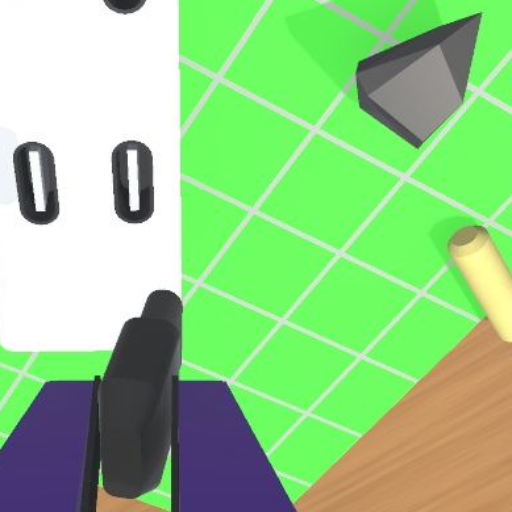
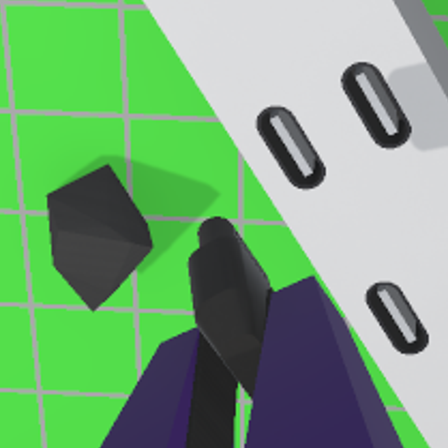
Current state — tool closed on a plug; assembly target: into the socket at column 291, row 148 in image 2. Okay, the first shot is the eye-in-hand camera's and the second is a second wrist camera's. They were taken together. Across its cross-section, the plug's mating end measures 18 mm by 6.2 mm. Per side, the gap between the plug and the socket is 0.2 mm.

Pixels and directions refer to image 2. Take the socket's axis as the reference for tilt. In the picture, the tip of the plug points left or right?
left
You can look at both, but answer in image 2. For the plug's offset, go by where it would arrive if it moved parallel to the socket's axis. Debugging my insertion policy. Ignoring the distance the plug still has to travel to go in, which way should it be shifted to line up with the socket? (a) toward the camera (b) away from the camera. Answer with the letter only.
a
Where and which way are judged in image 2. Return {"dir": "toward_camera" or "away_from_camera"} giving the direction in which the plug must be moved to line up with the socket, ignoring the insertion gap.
{"dir": "toward_camera"}
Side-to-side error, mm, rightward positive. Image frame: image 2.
-6.7 mm
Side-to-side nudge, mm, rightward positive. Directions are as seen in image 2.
6.7 mm
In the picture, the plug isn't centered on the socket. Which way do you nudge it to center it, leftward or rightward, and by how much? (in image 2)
Rightward, 6.7 mm
